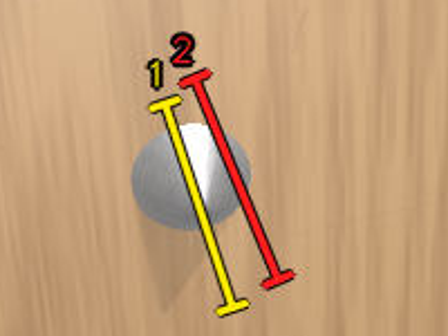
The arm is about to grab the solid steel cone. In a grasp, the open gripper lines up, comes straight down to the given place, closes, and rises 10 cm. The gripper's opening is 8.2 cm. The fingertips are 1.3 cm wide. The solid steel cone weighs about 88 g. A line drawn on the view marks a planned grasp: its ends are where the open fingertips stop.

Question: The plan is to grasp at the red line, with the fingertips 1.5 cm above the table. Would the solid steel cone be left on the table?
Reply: Yes.
